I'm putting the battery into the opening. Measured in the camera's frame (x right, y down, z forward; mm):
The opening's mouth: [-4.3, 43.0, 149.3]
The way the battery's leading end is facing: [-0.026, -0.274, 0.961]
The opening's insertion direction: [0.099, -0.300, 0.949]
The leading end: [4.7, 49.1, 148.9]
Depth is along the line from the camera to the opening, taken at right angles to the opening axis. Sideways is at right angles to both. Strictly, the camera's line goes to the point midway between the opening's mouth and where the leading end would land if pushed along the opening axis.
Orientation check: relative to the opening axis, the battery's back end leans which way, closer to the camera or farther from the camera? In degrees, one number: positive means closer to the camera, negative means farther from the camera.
3
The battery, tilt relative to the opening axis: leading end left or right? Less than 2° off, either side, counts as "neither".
left
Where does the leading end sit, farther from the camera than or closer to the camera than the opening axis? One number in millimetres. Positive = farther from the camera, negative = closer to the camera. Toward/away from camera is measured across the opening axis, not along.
4.3
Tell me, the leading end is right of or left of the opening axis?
right
